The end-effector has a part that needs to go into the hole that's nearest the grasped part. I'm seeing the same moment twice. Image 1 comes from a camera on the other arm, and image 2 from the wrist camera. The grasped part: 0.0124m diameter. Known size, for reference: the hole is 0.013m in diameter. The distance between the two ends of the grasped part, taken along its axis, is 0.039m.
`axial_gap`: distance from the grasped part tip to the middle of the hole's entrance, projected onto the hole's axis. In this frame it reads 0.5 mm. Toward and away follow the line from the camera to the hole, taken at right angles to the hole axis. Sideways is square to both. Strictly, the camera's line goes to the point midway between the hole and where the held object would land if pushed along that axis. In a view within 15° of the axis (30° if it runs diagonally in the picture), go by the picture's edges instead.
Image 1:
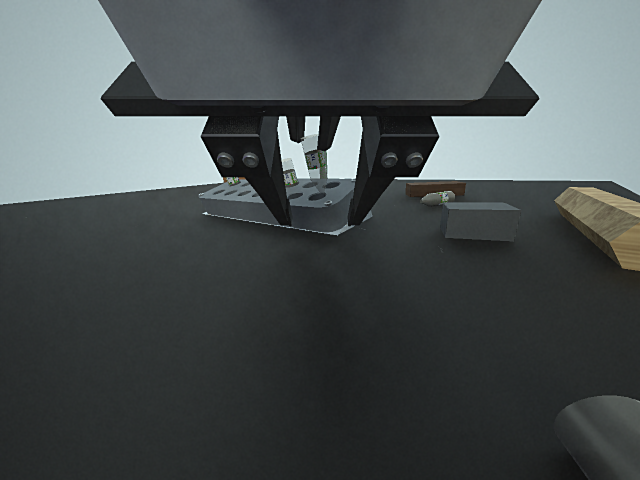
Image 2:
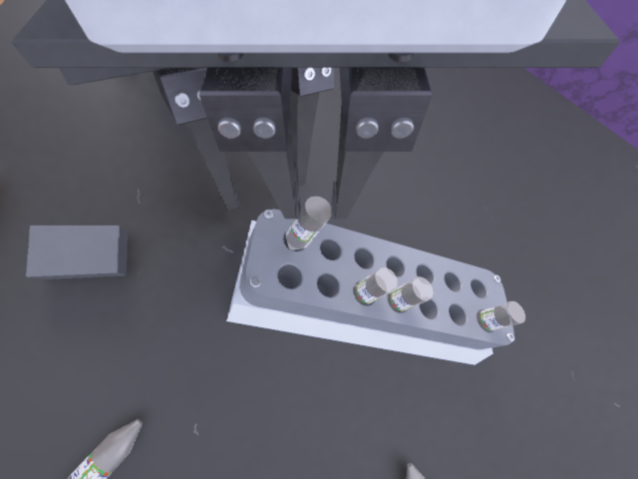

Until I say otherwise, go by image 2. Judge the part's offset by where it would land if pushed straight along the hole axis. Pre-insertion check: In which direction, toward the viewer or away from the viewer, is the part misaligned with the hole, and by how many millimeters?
Toward the viewer, 5.6 mm
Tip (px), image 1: (322, 192)
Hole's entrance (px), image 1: (316, 196)
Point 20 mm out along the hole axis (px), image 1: (310, 169)
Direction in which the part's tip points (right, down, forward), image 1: [0.21, 0.82, 0.53]
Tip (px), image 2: (291, 247)
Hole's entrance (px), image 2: (295, 239)
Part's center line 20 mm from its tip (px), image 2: (304, 229)
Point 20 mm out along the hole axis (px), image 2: (308, 221)
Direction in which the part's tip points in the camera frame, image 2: [-0.37, 0.45, 0.82]
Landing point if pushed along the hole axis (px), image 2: (291, 247)
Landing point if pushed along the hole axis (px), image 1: (322, 193)
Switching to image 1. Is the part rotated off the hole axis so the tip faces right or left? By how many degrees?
0 degrees
